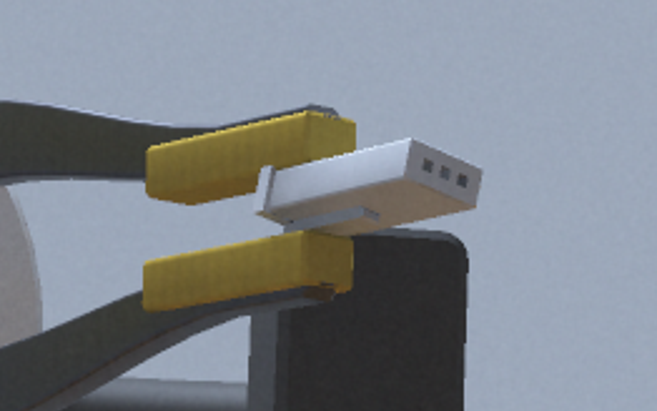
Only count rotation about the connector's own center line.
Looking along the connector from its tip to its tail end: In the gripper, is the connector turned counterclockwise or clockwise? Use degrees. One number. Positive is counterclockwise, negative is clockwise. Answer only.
-12
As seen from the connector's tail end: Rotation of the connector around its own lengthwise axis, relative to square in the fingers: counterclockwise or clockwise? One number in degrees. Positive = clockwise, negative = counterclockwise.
-12
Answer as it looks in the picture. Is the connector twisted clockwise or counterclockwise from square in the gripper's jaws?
clockwise
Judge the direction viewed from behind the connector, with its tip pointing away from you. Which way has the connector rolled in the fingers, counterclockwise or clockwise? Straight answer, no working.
counterclockwise
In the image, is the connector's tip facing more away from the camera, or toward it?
toward
